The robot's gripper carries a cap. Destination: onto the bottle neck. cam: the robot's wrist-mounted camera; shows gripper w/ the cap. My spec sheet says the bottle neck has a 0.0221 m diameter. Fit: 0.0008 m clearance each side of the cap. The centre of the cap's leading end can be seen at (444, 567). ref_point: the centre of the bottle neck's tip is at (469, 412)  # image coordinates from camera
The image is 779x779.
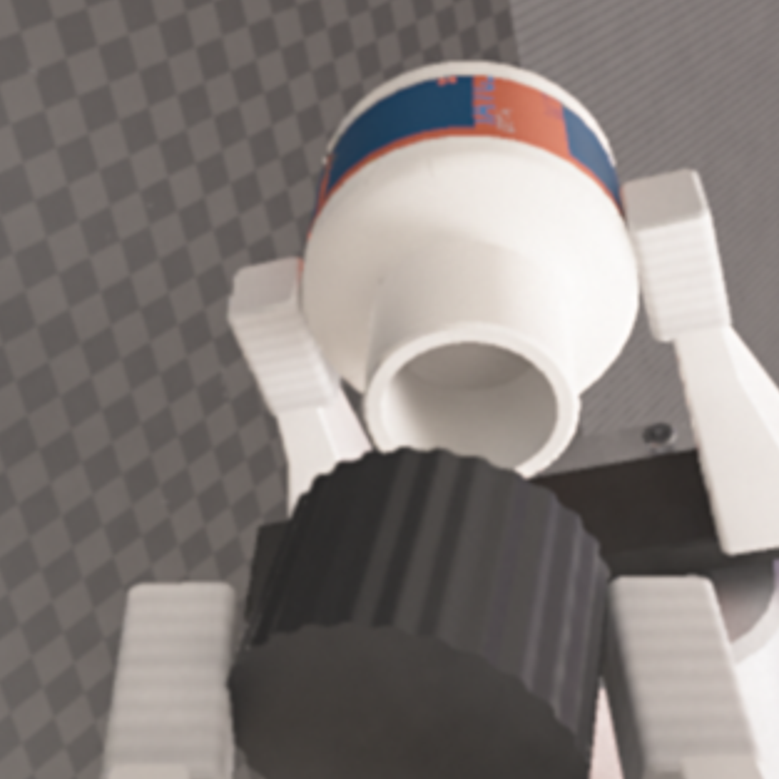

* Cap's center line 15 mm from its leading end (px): (408, 715)
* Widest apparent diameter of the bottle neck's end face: 207 px
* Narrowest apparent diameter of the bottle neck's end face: 159 px
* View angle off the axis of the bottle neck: 40°
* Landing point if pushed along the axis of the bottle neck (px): (446, 411)
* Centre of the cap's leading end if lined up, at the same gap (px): (471, 567)
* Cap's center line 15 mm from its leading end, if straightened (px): (443, 715)
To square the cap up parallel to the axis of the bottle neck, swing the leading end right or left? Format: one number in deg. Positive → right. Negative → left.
-11
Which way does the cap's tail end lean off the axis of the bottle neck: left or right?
Left
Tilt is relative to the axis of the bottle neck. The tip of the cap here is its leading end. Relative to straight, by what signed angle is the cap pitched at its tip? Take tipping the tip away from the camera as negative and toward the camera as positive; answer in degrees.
+2°
